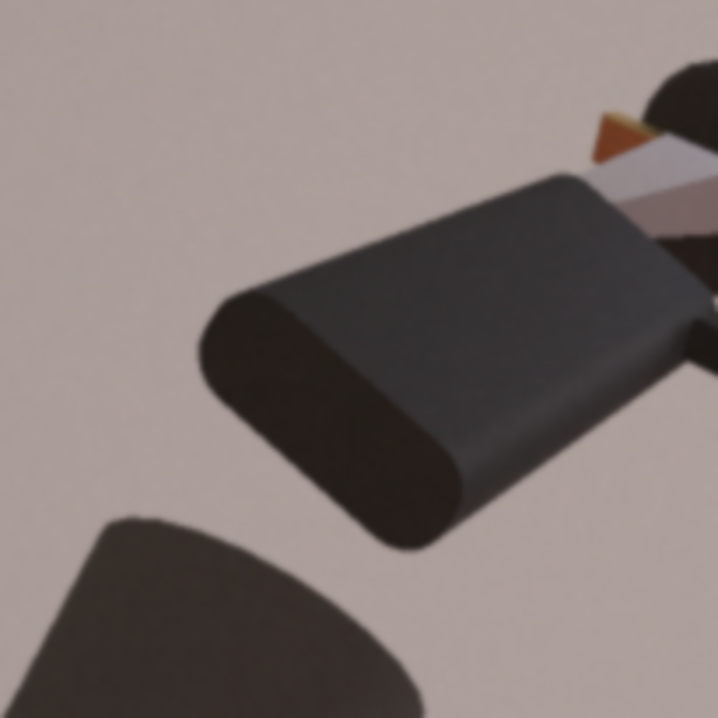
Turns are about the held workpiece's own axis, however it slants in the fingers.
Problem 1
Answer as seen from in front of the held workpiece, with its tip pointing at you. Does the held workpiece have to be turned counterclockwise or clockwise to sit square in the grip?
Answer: counterclockwise
